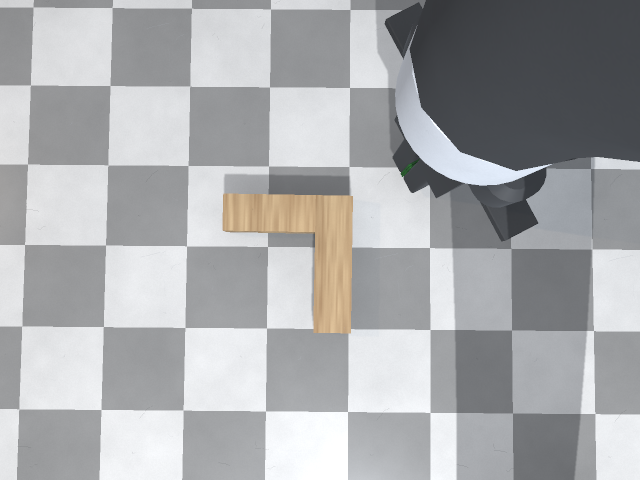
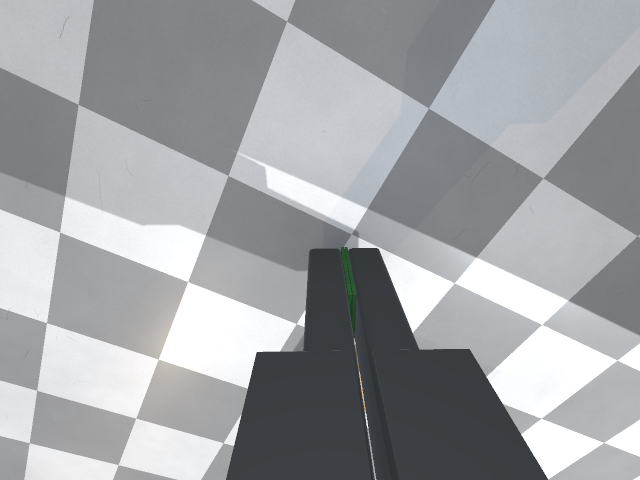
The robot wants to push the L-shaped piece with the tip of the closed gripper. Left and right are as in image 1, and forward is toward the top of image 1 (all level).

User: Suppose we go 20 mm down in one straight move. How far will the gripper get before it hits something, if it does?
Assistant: About 9 mm
